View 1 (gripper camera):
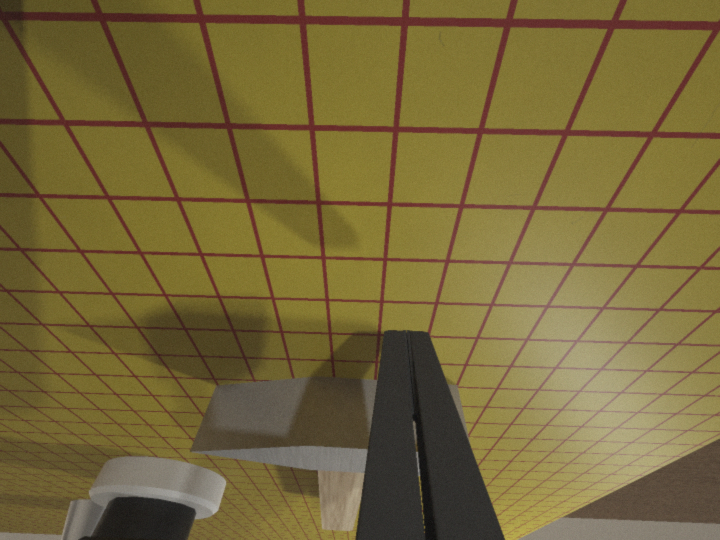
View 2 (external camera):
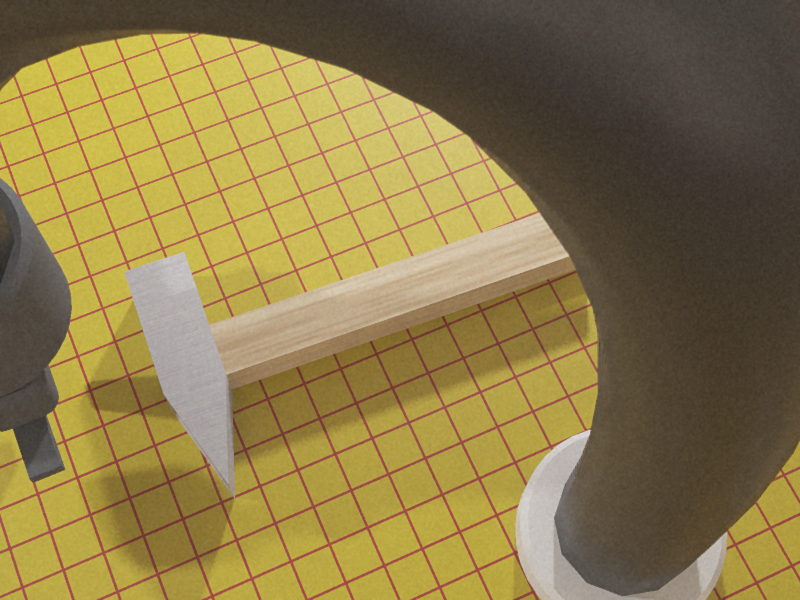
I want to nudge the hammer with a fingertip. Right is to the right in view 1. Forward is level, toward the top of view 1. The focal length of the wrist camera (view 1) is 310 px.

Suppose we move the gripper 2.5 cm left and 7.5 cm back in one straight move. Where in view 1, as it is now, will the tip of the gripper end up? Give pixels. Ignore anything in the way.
[336, 432]

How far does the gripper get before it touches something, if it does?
About 5.1 cm

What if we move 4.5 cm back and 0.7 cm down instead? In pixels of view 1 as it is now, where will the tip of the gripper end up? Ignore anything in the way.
[393, 387]

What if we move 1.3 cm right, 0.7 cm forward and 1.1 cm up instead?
[462, 354]

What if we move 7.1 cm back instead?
[390, 430]

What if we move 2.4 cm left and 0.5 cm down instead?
[326, 318]
